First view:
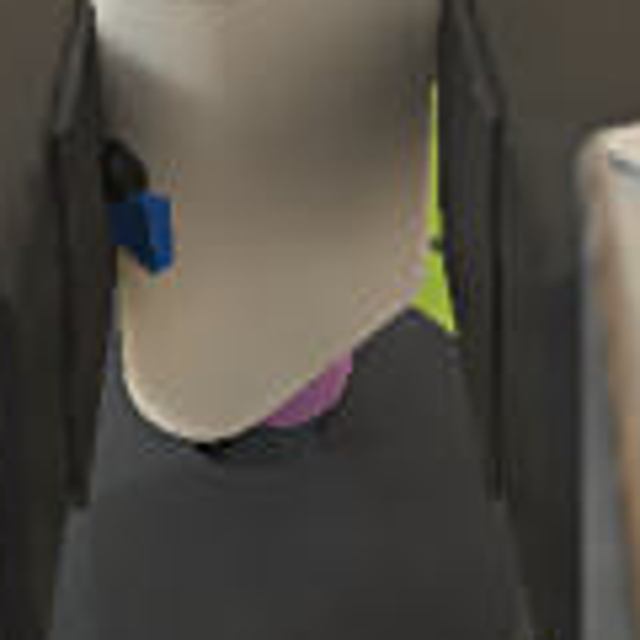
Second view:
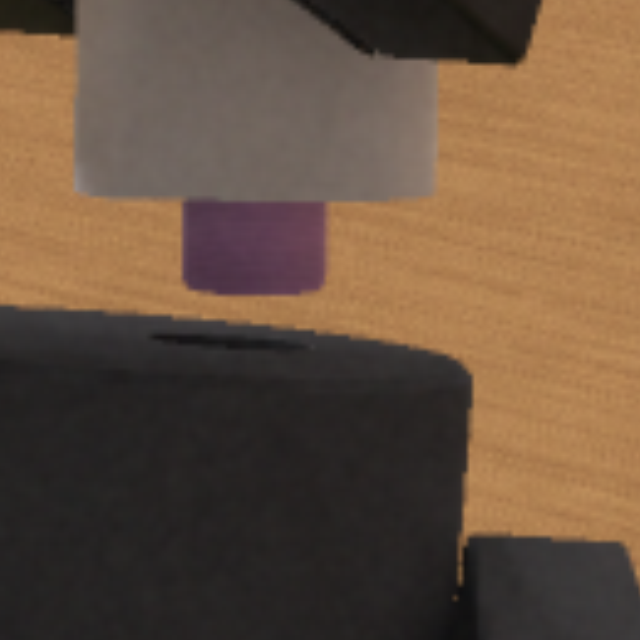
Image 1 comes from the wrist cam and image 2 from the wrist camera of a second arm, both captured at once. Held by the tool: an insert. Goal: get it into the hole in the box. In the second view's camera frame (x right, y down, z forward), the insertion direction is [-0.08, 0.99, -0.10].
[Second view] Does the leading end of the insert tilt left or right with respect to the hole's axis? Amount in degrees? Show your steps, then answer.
Leading end at x=254, y=285
10 mm back along its center line: x=257, y=107
If it were straight, that would be at x=269, y=107
The difference has a component of 11.8 px left
At about 17.8 px/mm, that's 11.8 / 17.8 = 0.7 mm
Its tail end leans asin(0.7 / 10) = 4° that way, so its leading end points right
Final answer: 4° right

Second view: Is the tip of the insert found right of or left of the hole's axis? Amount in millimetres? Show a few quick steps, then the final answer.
Leading end at x=254, y=285, hole at x=229, y=341
Gap along the axis ≈ 3.3 mm
Pushed straight in, it lands at x=249, y=344
Its miss has a component of 20.0 px right
Scale that way ≈ 17.83 px/mm
Offset = 20.0 / 17.83 = 1.1 mm
Final answer: 1.1 mm right

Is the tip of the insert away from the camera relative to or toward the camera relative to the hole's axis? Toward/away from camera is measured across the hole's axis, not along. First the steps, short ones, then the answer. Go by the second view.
The second view: leading end at x=254, y=285, hole at x=229, y=341
The first view: leading end at x=280, y=371, hole at x=253, y=406
Let g be the gap along the axis, d the offset away from the second view's camera, and s the offset to the right in the second view
s ≈ 1.1 mm
In the second view it looks 3.2 mm out along the axis: 1.0 g + 0.08 d = 3.2
In the first view it looks 1.7 mm across the axis (right is positive): -0.61 d + 0.79 s = 1.7
Solving: g = 3.3 mm, d = -1.4 mm
Final answer: toward

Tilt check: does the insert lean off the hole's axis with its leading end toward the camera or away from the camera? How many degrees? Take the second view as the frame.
5° away

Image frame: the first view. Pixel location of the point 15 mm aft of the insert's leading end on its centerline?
x=278, y=205

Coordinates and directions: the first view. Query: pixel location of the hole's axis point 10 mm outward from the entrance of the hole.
x=249, y=286

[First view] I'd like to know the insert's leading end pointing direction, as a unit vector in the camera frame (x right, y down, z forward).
[0.01, 0.78, 0.62]

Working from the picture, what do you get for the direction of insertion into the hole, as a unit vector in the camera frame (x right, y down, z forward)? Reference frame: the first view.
[0.02, 0.85, 0.53]

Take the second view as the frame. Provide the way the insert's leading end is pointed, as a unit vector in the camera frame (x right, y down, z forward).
[-0.02, 1.00, -0.01]

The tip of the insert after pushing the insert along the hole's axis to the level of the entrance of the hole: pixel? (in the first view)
x=281, y=409
